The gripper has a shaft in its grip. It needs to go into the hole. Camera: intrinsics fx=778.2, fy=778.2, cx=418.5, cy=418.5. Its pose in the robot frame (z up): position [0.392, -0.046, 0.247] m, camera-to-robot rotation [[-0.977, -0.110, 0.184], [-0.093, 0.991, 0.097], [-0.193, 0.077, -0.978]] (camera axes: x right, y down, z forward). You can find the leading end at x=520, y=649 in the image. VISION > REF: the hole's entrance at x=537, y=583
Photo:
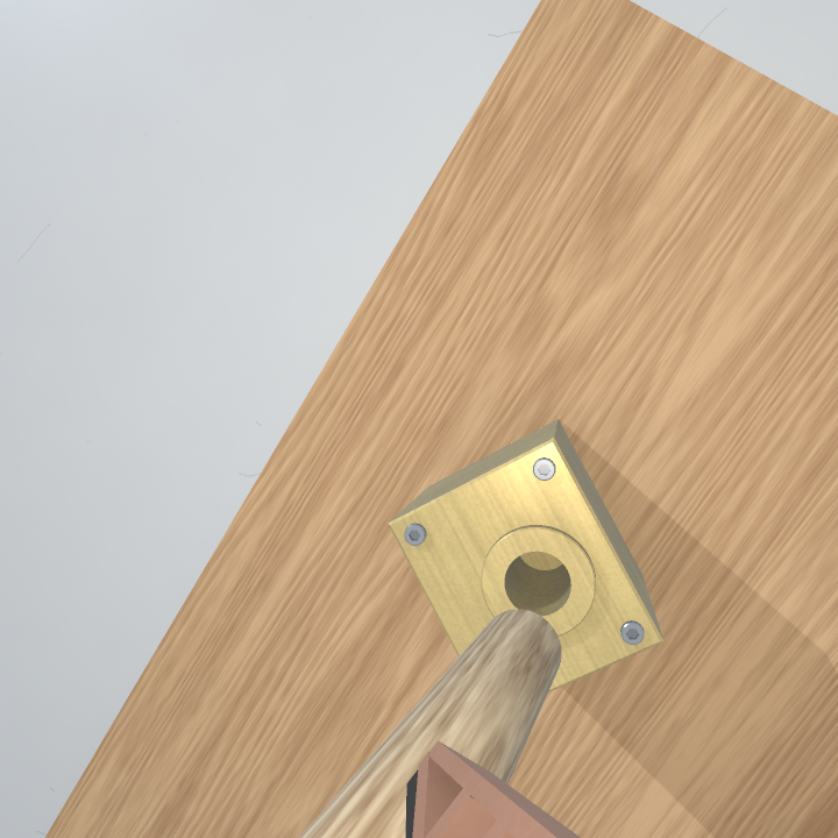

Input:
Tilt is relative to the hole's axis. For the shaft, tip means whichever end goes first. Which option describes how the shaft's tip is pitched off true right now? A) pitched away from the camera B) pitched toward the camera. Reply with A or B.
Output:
A
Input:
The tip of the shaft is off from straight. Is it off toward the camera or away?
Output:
away
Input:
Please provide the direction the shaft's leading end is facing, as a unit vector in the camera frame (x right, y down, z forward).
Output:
[0.30, 0.00, 0.95]
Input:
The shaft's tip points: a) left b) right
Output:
b
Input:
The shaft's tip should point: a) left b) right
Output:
a
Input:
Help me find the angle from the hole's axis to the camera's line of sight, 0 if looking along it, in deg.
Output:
16
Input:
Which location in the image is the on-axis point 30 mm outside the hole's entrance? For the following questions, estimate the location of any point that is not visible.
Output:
x=530, y=626
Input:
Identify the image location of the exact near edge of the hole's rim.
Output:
x=542, y=551
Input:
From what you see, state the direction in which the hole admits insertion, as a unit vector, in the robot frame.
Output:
[0.00, 0.00, -1.00]
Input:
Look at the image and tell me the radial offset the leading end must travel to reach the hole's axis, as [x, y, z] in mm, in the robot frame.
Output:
[-1.2, 0.0, 0.0]
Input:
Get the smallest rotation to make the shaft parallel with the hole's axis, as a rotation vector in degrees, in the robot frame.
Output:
[-4, -7, 0]
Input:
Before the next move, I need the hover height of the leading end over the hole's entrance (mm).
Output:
43.5
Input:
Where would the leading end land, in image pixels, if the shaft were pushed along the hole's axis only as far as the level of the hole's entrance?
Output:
x=532, y=583
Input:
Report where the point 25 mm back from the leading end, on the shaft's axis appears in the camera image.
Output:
x=491, y=694
